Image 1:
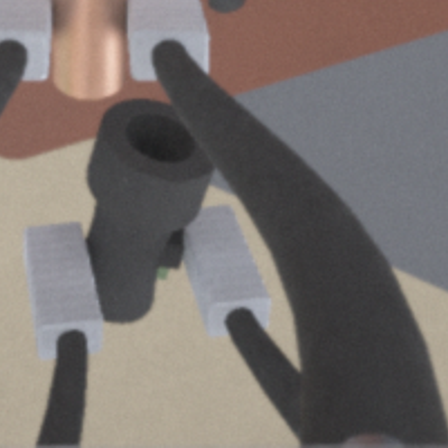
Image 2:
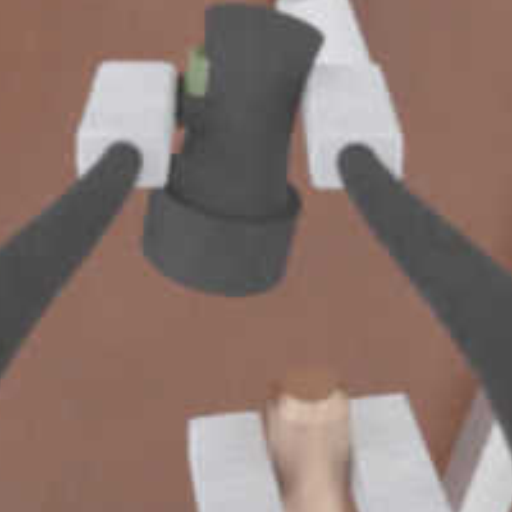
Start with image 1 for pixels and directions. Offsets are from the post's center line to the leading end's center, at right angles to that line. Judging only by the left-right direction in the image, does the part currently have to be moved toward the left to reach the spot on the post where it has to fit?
Yes
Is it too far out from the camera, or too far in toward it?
Too far out from the camera, 9 mm.
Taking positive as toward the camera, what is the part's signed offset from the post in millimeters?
-9 mm
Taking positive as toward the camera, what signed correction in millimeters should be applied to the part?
+9 mm
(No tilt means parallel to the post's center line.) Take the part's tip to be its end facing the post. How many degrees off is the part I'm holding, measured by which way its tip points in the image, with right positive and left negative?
13°
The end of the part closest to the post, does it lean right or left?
It leans right.
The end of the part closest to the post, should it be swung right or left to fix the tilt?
It should be swung left.
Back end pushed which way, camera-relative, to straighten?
Away from the camera.
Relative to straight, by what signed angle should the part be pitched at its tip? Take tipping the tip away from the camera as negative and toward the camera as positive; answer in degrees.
+2°
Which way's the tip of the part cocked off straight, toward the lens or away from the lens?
Away
